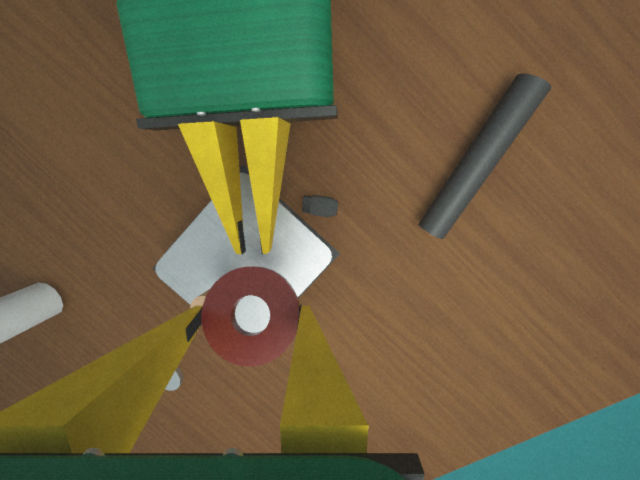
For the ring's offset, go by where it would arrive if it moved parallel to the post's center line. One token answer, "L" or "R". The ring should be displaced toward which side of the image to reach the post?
L

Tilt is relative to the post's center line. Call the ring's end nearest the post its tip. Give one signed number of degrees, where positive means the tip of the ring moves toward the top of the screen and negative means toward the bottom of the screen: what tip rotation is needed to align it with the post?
11

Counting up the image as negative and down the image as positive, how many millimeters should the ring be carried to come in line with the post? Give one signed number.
+4 mm
